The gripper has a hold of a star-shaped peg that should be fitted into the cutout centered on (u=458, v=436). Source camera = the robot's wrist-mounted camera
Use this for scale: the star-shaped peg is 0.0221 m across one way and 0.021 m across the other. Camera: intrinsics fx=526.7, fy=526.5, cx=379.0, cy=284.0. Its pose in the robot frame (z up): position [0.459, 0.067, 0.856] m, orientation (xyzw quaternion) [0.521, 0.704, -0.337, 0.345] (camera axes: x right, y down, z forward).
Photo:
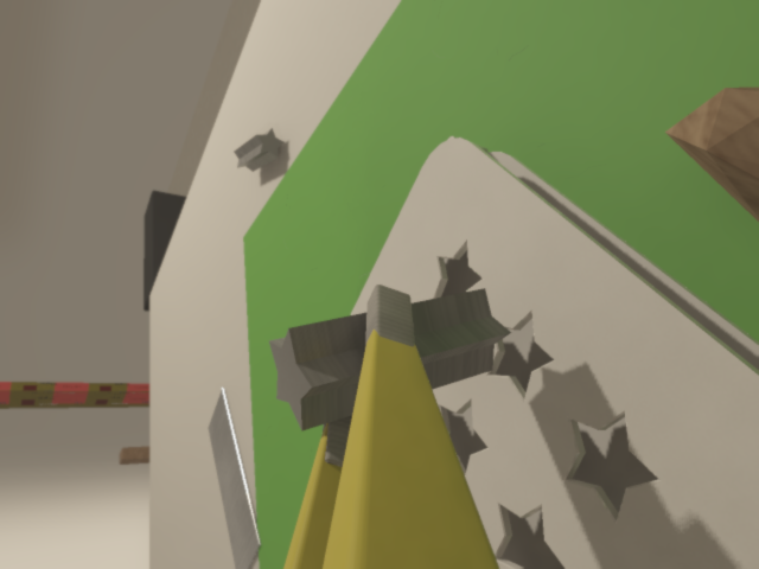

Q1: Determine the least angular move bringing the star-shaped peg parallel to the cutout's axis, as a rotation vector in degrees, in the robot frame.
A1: [3, -15, 0]
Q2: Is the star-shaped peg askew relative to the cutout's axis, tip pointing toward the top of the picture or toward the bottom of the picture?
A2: Up
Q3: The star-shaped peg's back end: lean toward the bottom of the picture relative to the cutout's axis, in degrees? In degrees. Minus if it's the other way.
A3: 15
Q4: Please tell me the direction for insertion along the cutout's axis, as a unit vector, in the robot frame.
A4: [0.00, 0.00, -1.00]
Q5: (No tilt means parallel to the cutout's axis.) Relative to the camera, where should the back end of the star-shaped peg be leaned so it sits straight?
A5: Toward the camera
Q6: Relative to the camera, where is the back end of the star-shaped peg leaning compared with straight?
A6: Away from the camera
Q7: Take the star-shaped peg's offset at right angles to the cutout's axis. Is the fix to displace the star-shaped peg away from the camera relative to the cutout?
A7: Yes
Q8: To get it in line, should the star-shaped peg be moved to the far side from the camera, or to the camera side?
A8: To the far side from the camera, 29 mm.
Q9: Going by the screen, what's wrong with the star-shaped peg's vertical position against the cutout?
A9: It's high
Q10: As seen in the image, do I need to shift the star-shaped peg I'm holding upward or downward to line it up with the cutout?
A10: downward
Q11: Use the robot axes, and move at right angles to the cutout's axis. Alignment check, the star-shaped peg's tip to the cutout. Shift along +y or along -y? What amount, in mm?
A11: -y, 15 mm
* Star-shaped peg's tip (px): (479, 328)
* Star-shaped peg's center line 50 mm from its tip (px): (311, 371)
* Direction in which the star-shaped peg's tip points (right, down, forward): [0.84, -0.15, 0.53]
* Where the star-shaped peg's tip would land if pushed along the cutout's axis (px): (524, 332)
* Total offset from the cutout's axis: 43 mm
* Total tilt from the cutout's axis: 15°
